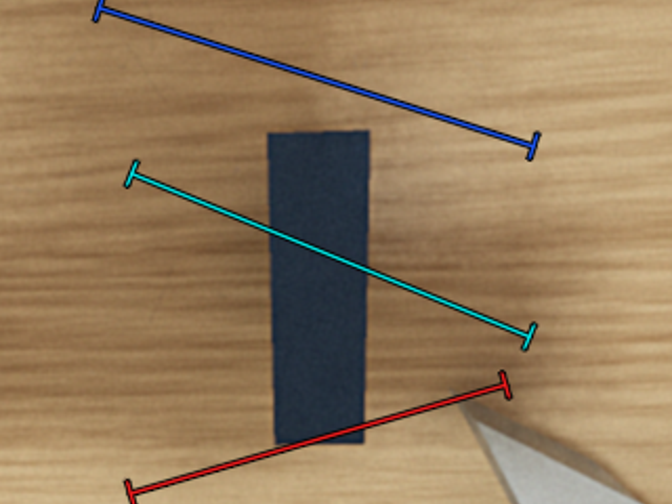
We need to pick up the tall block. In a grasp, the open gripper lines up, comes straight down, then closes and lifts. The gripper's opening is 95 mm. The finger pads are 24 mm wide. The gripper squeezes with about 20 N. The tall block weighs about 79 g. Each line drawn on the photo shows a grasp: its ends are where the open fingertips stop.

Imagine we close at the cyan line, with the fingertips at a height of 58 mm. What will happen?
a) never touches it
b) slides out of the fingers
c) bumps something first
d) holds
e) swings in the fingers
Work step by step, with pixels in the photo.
Open fingertips: [131, 173] and [529, 336]
Way in: clear.
The fingers overlap it by 25 mm from their tips.
Width at the pads: 29 mm
Once gripped, the pads press on it head-on.
Weight: about 79 g
Center of mass: [309, 270], 7 mm horizontally from the middle of where it's gripped
The pads can hold that.
Answer: d
